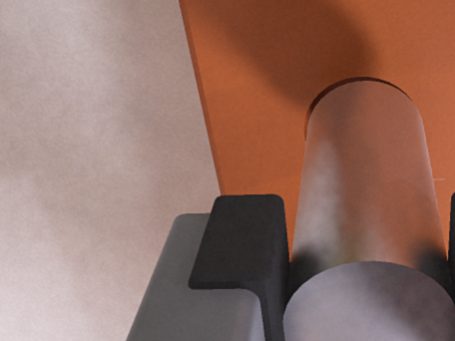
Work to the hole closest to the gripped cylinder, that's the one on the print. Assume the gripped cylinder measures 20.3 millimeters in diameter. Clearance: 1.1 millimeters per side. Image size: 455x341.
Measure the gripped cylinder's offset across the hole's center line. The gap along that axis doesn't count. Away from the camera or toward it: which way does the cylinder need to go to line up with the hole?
away
